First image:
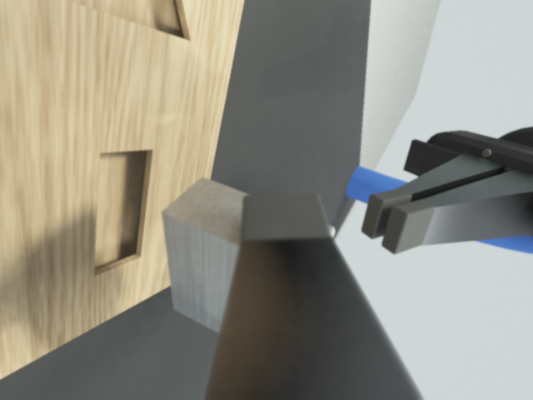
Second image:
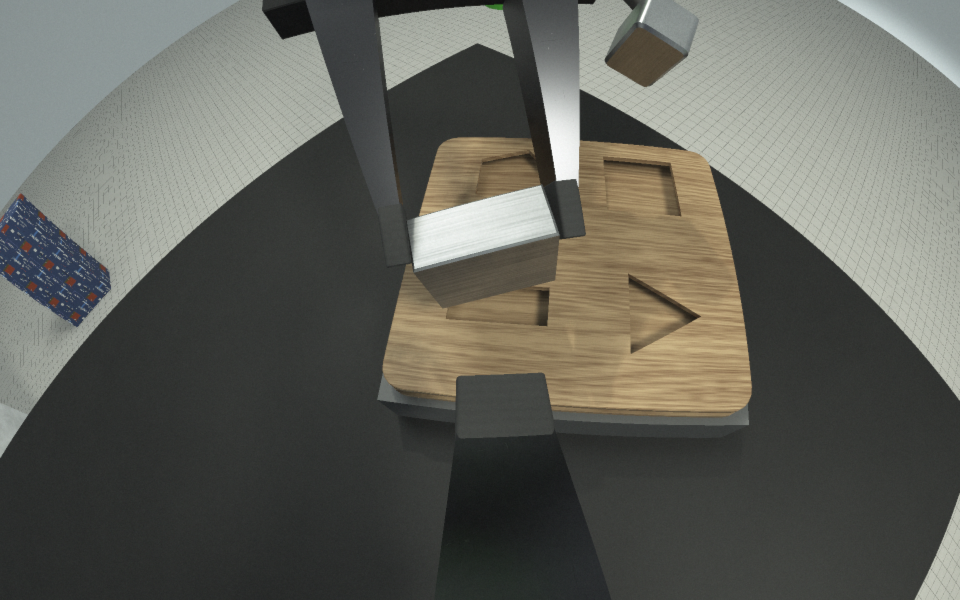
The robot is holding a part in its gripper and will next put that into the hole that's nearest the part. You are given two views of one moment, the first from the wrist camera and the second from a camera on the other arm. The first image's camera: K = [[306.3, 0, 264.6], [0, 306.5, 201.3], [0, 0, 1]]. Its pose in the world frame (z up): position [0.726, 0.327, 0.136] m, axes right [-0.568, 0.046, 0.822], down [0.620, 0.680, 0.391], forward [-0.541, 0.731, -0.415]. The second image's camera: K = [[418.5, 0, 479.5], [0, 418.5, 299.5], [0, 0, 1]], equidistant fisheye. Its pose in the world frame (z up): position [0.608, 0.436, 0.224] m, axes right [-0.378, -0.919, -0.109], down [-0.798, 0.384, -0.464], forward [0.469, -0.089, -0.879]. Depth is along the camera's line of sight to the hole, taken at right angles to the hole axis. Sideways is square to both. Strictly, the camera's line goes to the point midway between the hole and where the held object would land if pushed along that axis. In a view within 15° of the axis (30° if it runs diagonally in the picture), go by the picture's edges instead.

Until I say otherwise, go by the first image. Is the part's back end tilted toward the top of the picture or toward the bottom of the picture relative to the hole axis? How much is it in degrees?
up, 7°

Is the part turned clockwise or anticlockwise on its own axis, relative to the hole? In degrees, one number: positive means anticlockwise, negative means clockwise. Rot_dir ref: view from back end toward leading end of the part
19

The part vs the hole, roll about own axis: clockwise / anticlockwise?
anticlockwise

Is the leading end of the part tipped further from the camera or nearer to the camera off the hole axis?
nearer

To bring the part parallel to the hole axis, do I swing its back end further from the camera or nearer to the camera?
nearer
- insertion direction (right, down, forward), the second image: [0.11, 0.46, 0.88]
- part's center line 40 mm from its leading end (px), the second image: [480, 230]
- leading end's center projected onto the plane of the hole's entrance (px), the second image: [498, 306]
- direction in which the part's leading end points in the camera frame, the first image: [-0.90, -0.35, 0.25]

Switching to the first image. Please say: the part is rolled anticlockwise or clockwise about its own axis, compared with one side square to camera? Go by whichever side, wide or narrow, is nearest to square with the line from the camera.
clockwise
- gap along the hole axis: 30.1 mm
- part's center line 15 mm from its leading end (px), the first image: [224, 265]

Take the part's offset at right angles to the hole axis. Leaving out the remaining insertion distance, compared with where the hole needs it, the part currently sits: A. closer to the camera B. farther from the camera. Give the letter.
B

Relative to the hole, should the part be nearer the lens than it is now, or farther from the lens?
Nearer
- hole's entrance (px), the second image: [498, 303]
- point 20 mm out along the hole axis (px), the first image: [160, 236]
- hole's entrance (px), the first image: [123, 213]
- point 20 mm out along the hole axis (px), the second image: [494, 282]
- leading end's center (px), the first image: [185, 247]
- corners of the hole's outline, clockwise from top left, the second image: [452, 281], [549, 287], [547, 326], [445, 318]
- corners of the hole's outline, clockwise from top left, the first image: [99, 152], [153, 149], [140, 257], [94, 276]
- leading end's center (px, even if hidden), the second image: [493, 273]
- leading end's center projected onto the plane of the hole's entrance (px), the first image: [127, 210]

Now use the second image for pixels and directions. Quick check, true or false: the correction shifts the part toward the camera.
False
